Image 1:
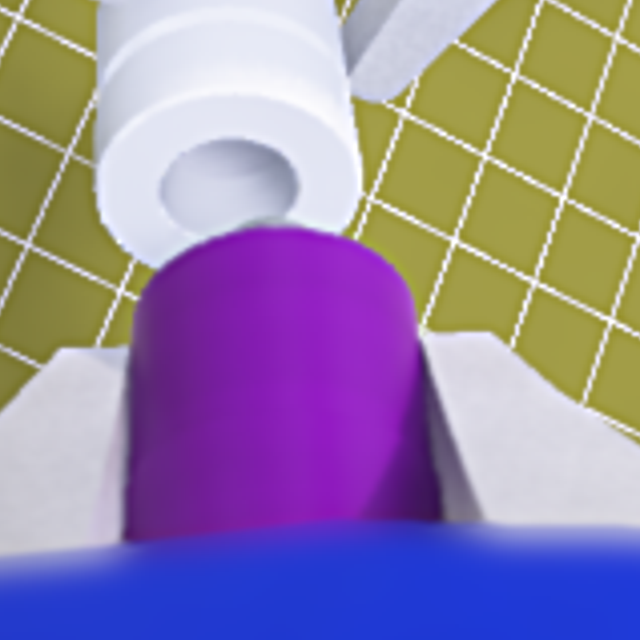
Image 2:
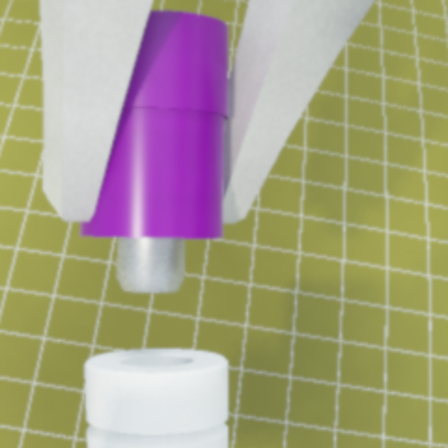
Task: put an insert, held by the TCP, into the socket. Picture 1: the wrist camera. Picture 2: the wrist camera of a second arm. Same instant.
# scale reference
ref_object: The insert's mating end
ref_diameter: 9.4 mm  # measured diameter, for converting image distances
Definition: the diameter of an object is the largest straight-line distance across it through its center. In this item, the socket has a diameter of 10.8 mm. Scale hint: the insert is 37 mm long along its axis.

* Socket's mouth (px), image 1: (229, 192)
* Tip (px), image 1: (271, 255)
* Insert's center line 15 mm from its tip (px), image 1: (278, 408)
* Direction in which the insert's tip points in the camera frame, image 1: [-0.01, -0.63, 0.78]
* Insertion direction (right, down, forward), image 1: [-0.05, -0.63, 0.77]
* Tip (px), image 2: (150, 290)
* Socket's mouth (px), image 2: (156, 360)
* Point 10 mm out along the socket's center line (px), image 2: (155, 292)
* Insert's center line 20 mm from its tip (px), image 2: (152, 147)
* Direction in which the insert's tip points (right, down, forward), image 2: [-0.01, 0.99, 0.13]
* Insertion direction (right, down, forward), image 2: [0.02, 0.99, 0.14]
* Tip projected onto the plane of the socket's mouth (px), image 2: (151, 365)
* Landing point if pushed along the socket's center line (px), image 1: (261, 159)
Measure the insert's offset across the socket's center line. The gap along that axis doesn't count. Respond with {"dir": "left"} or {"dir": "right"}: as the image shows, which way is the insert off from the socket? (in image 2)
{"dir": "left"}
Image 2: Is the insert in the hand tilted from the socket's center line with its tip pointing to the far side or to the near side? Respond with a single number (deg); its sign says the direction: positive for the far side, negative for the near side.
-1
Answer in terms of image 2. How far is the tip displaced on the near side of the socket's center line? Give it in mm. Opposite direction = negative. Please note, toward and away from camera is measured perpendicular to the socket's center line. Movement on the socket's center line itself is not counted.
4
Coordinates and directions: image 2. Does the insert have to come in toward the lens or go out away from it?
out
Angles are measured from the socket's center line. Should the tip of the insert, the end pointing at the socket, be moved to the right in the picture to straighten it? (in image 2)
Yes
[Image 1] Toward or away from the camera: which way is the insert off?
Toward the camera
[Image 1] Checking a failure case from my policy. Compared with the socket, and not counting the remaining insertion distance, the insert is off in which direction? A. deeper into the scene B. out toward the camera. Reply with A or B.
B
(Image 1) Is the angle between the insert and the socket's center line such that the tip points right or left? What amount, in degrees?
2° right
